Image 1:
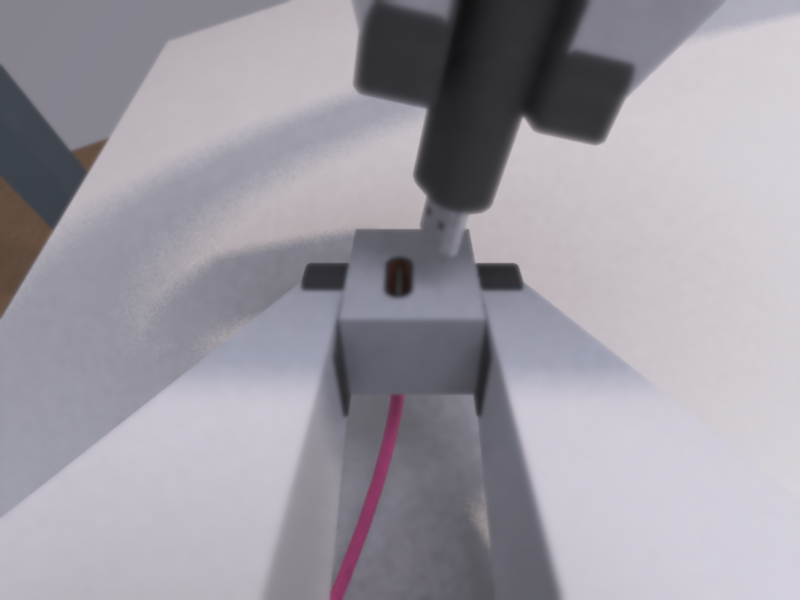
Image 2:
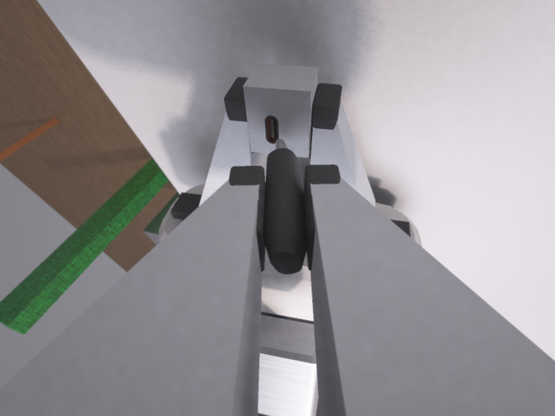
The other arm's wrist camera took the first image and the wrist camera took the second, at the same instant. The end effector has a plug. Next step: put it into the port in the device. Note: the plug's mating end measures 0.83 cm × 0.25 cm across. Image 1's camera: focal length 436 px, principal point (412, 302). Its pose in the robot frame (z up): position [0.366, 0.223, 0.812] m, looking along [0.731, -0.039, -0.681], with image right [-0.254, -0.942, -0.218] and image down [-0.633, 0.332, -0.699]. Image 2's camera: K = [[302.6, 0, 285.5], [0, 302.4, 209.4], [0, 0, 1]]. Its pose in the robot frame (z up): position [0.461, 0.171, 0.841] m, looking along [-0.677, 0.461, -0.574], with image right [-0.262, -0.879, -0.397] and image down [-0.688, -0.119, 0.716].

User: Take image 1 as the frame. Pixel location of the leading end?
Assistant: (437, 240)

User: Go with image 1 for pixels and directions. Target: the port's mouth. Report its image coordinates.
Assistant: (398, 276)

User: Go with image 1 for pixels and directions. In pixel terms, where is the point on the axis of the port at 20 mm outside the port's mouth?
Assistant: (395, 141)

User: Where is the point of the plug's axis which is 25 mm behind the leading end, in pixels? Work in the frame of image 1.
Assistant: (497, 24)

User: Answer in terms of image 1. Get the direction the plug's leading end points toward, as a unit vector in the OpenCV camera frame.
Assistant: [-0.20, 0.76, 0.61]

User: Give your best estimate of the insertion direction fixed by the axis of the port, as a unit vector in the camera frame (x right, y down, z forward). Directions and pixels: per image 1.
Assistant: [0.00, 0.76, 0.65]

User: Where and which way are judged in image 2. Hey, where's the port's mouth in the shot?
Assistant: (271, 130)

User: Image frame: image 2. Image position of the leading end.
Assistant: (284, 149)

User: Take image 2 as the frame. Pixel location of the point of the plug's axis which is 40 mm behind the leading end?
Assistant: (286, 262)

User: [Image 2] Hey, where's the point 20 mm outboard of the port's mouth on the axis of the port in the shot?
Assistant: (255, 171)

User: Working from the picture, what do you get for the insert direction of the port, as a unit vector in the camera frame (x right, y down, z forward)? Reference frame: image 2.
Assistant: [0.19, -0.72, 0.66]

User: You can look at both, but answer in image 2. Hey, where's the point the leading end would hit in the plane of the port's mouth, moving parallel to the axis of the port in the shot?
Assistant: (288, 136)

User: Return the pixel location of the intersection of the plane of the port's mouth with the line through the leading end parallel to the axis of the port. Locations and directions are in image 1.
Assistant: (435, 282)

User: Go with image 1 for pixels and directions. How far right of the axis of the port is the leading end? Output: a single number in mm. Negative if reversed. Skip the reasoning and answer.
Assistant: 5

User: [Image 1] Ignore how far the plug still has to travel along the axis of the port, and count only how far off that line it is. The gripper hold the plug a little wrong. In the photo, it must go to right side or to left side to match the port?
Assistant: Left side

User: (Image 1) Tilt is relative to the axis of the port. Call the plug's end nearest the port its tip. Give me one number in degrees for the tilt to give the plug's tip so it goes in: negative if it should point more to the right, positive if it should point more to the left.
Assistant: -12°

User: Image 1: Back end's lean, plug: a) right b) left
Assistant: a

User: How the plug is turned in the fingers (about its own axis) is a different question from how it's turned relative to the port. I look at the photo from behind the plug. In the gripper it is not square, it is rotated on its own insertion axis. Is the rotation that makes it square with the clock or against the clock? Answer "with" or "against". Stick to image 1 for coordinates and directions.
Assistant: with

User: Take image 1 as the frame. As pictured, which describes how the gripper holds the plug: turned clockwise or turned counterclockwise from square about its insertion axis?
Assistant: It's held turned counterclockwise from square.

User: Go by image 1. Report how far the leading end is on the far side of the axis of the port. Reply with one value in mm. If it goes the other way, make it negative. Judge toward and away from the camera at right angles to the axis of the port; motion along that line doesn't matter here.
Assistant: -1

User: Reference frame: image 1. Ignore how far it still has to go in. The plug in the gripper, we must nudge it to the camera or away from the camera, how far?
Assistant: Away from the camera, 1 mm.

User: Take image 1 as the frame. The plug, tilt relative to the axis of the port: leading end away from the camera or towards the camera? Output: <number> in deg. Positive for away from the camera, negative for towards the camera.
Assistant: -2

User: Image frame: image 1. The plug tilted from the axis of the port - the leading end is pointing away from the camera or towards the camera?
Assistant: towards

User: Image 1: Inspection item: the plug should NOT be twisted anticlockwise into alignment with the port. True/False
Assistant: True

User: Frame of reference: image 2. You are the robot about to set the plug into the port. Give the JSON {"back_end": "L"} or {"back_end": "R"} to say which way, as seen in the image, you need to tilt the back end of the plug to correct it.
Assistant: {"back_end": "L"}
